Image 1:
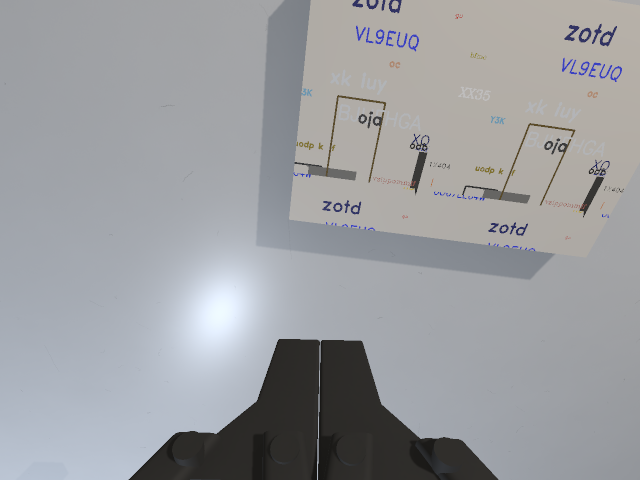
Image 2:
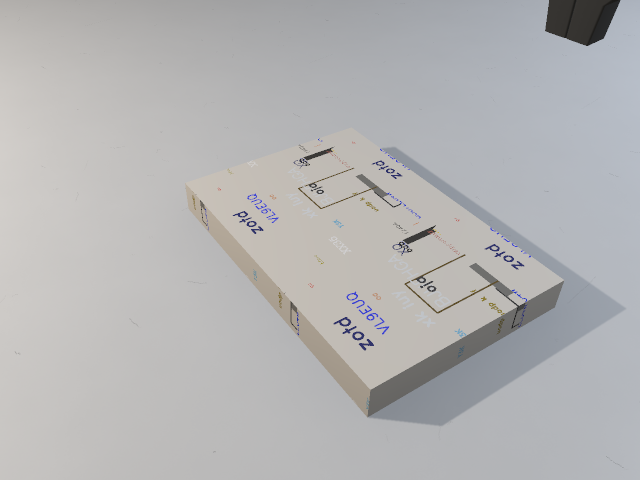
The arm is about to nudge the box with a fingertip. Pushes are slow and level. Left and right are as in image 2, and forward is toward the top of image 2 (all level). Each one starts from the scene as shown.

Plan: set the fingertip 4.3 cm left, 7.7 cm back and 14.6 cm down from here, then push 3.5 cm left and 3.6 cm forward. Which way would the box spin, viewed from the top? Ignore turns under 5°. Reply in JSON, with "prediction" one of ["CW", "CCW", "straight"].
{"prediction": "CW"}

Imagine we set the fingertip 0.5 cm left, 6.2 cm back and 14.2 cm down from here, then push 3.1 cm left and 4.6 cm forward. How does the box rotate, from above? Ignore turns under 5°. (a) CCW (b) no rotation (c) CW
b

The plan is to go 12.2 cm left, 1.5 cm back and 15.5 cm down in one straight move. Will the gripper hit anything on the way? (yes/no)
yes
